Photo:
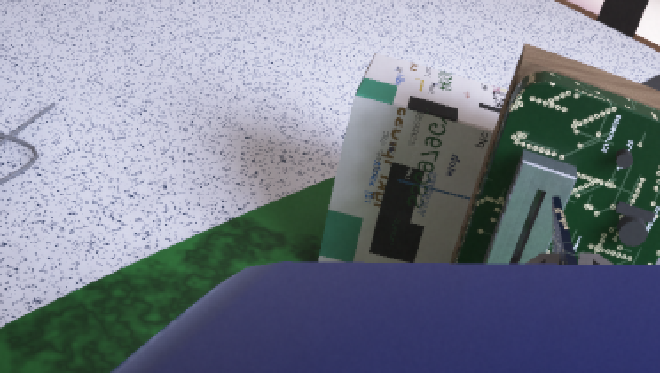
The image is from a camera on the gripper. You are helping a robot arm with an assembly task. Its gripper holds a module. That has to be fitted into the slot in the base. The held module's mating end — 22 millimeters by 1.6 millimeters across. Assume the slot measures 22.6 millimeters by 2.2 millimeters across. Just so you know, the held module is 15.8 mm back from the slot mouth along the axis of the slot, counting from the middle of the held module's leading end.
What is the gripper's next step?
Swing the module's rear end 4° left and 4° away from the camera, pivoting on its leading end. Turn it 21° clockwise, as seen from its rear end. Move the module 6.8 mm left and 5.4 mm away from the camera. Then slide it straight in.
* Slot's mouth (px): (526, 230)
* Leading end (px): (556, 243)
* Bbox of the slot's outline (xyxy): [507, 188, 546, 269]
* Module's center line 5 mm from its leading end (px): (558, 253)
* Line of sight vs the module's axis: 26°
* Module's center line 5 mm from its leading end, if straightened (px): (556, 255)
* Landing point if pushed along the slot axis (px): (555, 210)
